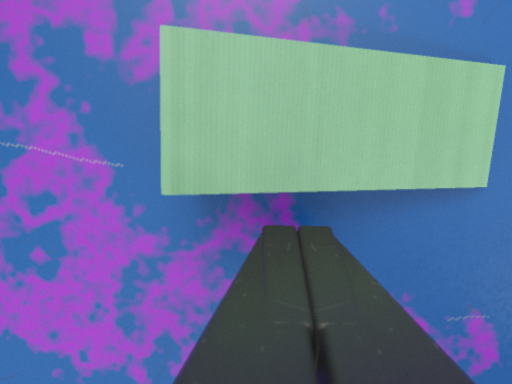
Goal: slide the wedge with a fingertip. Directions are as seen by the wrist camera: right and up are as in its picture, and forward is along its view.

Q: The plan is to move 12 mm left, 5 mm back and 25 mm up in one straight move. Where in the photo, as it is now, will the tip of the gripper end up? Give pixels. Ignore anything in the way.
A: (250, 153)

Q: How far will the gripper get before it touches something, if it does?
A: About 12 mm
